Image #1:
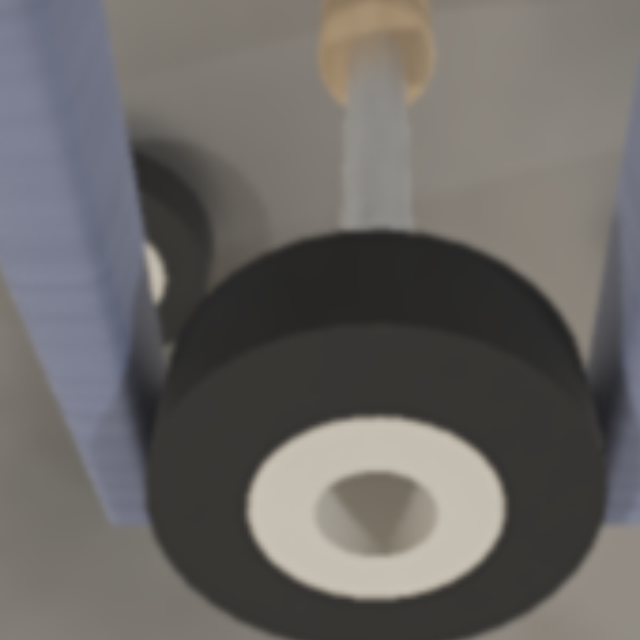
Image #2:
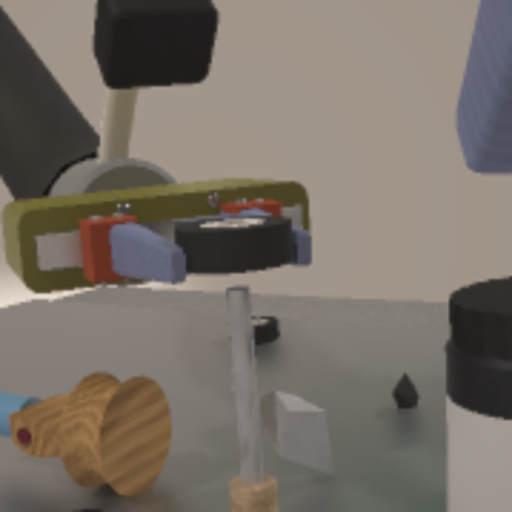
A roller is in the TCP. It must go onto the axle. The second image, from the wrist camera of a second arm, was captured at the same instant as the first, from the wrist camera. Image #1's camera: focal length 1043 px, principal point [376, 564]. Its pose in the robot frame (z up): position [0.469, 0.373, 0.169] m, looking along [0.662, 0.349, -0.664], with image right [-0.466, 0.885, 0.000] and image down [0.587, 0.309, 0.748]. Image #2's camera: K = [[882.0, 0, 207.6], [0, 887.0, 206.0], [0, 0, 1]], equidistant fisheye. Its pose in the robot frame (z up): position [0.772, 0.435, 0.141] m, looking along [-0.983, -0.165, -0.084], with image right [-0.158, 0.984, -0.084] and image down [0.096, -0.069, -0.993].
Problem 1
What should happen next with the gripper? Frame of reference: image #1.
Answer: It's lined up and straight, so guide it straight on.
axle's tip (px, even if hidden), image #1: [376, 357]
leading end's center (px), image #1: [376, 411]
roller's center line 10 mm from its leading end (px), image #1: [376, 496]
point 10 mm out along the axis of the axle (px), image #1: [376, 434]
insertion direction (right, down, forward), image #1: [0.00, -0.75, 0.66]
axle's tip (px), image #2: [237, 288]
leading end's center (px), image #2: [235, 264]
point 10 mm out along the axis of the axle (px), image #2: [235, 254]
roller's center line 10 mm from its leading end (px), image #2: [233, 230]
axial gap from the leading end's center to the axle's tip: 7 mm
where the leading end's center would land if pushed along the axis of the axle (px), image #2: [237, 288]
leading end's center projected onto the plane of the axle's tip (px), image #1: [376, 357]
